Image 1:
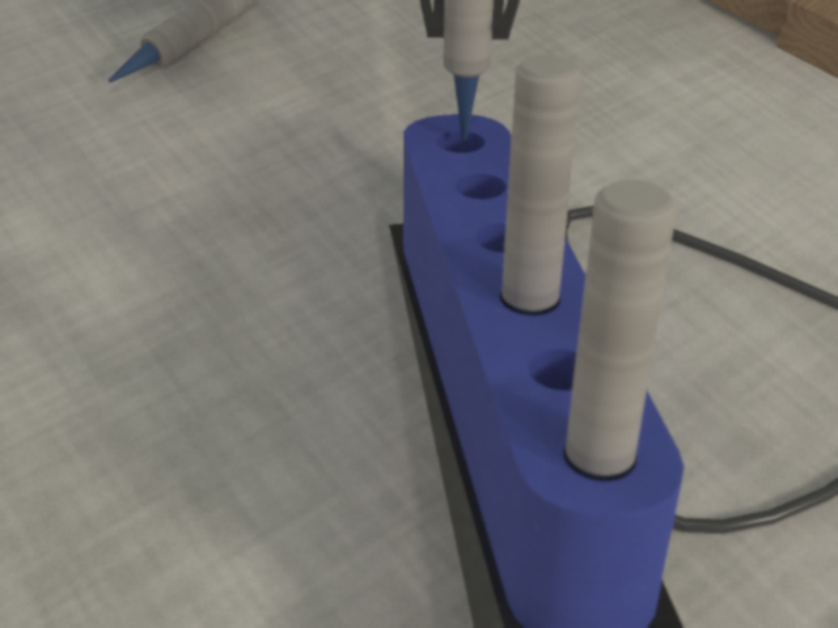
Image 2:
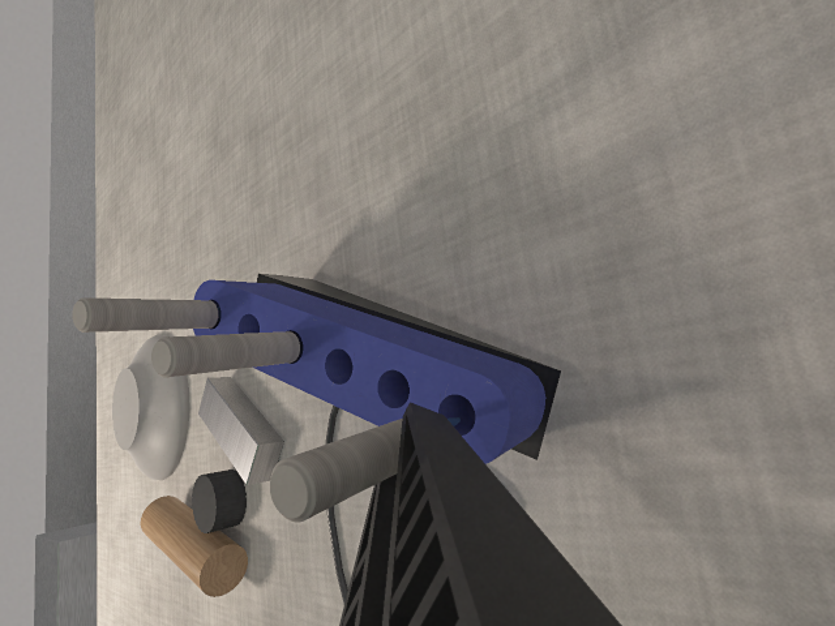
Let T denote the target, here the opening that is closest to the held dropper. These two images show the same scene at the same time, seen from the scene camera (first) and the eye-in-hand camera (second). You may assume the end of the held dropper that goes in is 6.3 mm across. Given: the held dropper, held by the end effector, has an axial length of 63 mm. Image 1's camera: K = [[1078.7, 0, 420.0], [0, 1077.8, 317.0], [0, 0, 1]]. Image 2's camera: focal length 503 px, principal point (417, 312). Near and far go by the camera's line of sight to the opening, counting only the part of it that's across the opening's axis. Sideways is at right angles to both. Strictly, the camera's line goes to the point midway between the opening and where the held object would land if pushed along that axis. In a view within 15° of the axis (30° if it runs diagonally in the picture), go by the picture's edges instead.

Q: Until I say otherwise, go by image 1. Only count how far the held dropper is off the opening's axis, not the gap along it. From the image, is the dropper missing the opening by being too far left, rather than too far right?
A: No
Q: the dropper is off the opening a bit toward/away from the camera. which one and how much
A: away, 1.1 mm
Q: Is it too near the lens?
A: No
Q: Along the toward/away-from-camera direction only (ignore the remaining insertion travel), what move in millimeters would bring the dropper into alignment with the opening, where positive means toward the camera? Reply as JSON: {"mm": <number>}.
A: {"mm": 1.1}
